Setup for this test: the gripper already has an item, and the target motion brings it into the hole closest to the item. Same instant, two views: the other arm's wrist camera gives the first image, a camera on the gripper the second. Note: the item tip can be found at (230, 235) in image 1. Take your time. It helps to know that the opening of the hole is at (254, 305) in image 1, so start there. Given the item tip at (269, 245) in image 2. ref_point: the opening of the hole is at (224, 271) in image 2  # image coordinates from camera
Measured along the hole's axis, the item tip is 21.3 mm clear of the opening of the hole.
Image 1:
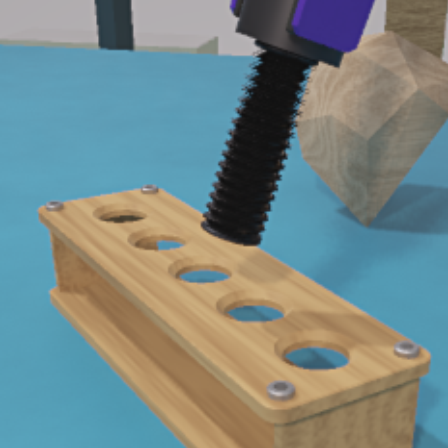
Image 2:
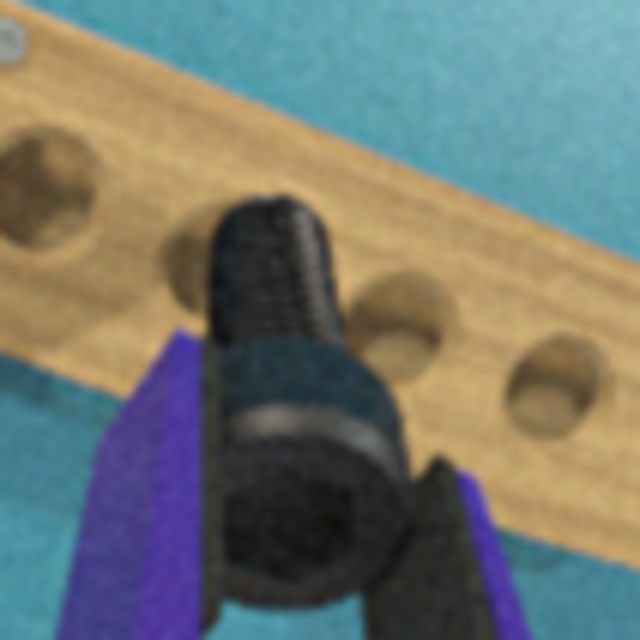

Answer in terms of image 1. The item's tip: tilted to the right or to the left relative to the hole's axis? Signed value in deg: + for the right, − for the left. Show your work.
Tip at (230, 235)
30 mm back along its center line: (267, 113)
If it were straight, that would be at (227, 109)
The difference has a component of 40.1 px to the right
At about 4.36 px/mm, that's 40.1 / 4.36 = 9.2 mm
Its back end leans asin(9.2 / 30) = 18° that way, so its tip points to the left
Answer: -18
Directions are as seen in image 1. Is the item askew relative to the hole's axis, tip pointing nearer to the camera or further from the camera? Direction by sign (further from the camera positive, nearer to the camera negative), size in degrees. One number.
-8
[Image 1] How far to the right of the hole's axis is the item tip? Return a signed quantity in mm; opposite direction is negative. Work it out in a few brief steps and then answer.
Tip at (230, 235), hole at (254, 305)
Gap along the axis ≈ 21.3 mm
Pushed straight in, it lands at (231, 313)
Its miss has a component of 23.1 px to the left
Scale that way ≈ 3.83 px/mm
Offset = 23.1 / 3.83 = 6.0 mm
Answer: -6.0
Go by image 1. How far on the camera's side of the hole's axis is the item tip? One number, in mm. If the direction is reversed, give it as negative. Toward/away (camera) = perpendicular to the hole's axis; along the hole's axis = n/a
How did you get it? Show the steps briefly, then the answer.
Image 1: tip at (230, 235), hole at (254, 305)
Image 2: tip at (269, 245), hole at (224, 271)
Let g be the gap along the axis, d the offset away from image 1's camera, and s the offset to the right in image 1
s ≈ -6.0 mm
In image 1 it looks 17.1 mm out along the axis: 0.9 g + 0.43 d + 0.01 s = 17.1
In image 2 it looks 1.6 mm out along the axis: 0.26 g + 0.96 d - 0.1 s = 1.6
Solving: g = 21.3 mm, d = -4.7 mm
Answer: 4.7
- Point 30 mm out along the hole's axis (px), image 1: (254, 194)
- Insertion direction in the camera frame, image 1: [-0.01, 0.86, 0.52]
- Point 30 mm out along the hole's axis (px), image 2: (267, 317)
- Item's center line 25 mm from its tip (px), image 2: (276, 345)
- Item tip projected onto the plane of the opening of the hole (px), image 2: (238, 219)
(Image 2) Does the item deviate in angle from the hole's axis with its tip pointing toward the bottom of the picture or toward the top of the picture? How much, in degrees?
17 degrees up
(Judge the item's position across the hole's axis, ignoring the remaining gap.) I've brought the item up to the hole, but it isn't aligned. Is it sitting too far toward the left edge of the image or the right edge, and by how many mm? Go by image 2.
The right edge, 2.0 mm
